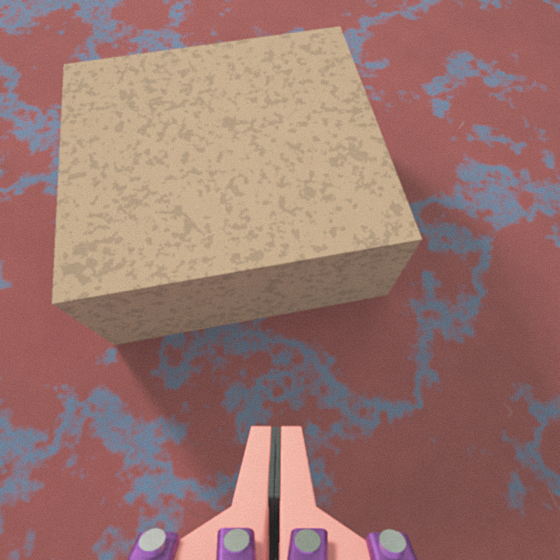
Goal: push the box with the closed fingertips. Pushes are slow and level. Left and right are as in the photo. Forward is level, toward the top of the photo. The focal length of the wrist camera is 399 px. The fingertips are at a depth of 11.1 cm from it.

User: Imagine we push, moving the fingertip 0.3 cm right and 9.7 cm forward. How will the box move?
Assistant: It slides, and turns counterclockwise by about 20° (seen from above).

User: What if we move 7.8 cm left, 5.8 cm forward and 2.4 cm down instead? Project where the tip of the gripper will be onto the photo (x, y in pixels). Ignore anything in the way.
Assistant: (80, 300)
